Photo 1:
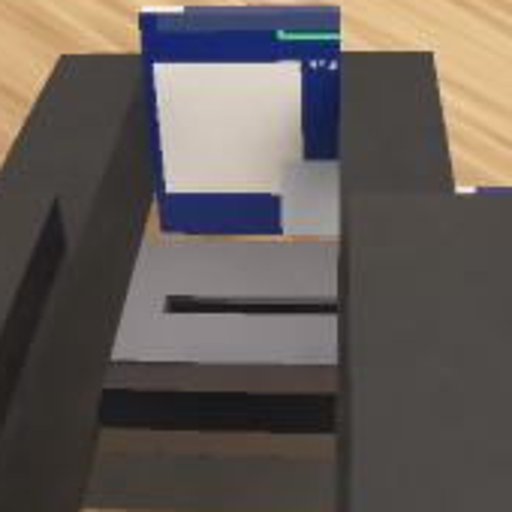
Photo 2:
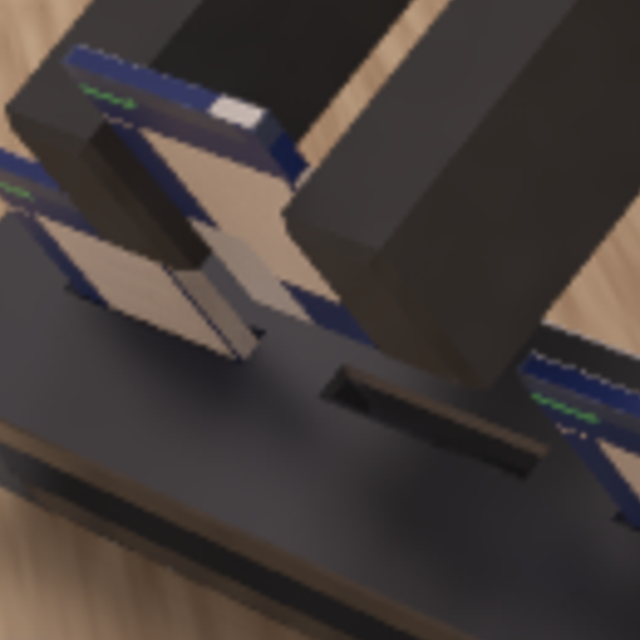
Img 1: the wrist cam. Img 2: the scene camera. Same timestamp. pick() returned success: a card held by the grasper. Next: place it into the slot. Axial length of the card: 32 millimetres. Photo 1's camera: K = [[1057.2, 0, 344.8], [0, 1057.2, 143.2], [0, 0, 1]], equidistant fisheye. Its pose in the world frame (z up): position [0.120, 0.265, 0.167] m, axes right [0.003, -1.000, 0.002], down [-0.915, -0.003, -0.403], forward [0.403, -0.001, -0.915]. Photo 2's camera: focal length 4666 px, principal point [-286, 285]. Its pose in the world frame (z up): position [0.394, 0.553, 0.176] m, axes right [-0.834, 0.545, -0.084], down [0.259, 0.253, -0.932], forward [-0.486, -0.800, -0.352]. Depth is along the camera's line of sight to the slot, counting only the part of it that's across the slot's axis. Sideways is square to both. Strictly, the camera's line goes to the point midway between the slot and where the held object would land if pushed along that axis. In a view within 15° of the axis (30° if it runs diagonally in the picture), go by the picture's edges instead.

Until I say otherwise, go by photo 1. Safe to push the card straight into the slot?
Yes. It's lined up and straight, so slide it straight in.
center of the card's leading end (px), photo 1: [250, 230]
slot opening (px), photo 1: [255, 305]
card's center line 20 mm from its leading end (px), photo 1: [243, 97]
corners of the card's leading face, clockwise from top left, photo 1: [163, 225], [340, 226], [340, 235], [160, 234]
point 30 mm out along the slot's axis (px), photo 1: [244, 117]
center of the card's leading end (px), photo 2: [357, 329]
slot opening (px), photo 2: [430, 421]
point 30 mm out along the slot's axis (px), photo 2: [254, 200]
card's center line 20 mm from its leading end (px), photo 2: [236, 179]
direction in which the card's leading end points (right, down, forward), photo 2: [0.56, 0.60, 0.57]
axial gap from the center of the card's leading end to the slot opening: 12.8 mm
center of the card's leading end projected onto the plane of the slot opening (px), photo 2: [430, 421]
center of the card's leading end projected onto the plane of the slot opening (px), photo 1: [255, 305]
